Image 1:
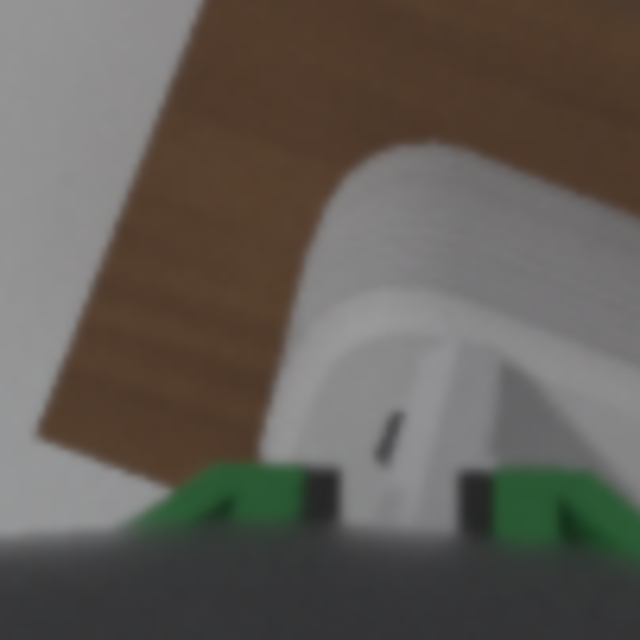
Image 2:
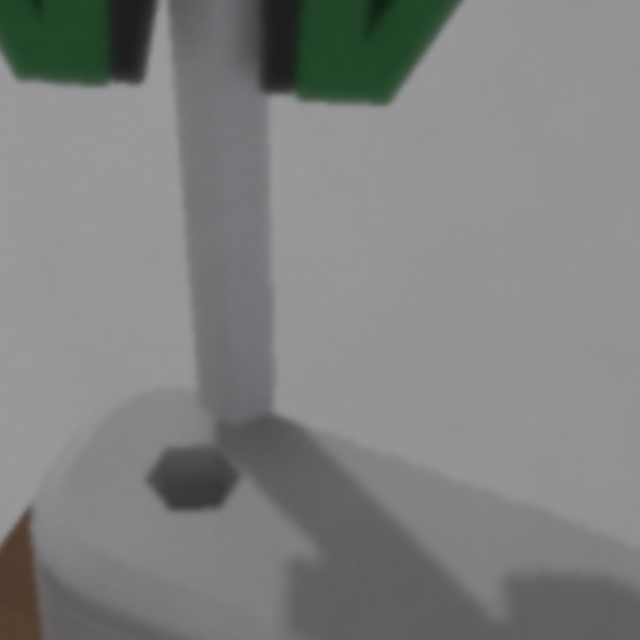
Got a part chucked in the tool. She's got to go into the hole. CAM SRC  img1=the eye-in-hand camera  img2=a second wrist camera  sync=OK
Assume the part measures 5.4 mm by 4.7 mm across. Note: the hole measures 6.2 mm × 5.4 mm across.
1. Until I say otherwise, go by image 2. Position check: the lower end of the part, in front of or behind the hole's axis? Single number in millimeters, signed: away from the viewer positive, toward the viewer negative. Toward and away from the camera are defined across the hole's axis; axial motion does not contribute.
5

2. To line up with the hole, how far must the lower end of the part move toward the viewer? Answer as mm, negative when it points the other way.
5

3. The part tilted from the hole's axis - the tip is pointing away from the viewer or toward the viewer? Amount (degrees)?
toward, 1 degree

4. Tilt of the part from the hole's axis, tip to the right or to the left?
right

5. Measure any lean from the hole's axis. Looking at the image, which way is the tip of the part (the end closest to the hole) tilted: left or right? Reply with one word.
right

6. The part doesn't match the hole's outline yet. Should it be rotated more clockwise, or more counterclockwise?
It should be rotated more clockwise.

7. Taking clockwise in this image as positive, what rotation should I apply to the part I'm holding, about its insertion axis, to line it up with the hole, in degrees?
+22°
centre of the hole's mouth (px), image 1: (423, 450)
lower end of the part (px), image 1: (461, 375)
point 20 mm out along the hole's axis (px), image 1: (406, 600)
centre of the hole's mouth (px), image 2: (193, 477)
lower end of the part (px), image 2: (237, 398)
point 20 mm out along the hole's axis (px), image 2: (194, 233)
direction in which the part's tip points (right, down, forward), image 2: [0.08, 0.58, 0.81]
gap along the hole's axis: 2 mm
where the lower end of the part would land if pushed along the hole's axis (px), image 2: (237, 414)
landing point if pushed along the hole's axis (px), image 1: (462, 365)

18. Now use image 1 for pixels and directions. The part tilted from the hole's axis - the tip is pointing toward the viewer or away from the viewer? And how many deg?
0 degrees
